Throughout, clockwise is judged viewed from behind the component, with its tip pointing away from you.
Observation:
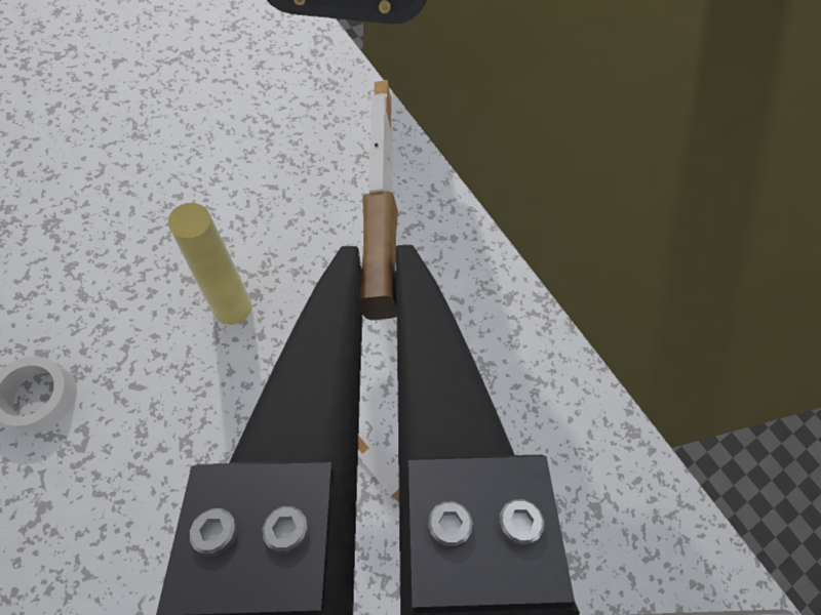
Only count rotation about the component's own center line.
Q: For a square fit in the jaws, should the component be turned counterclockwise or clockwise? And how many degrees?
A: Clockwise, 10°
